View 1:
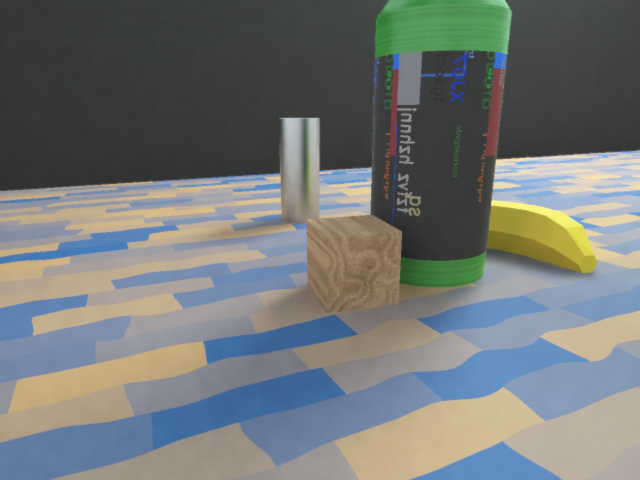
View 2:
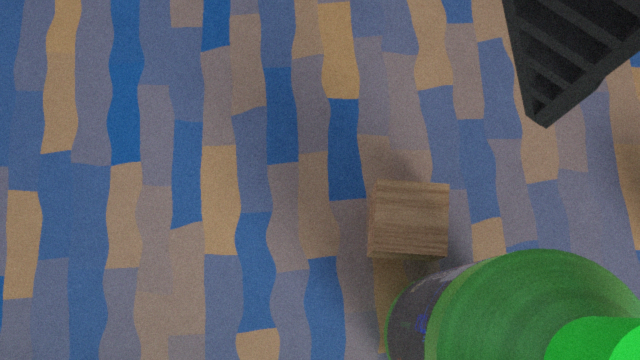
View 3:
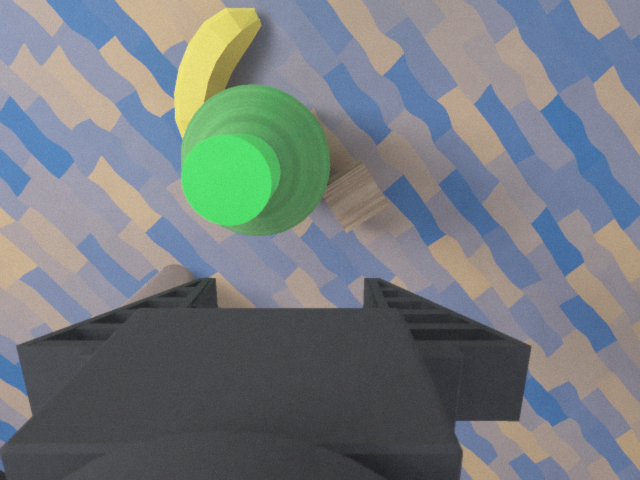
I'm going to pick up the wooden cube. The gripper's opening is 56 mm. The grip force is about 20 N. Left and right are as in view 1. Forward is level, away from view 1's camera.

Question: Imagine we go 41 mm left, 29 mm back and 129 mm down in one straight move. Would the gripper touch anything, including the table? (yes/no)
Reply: no
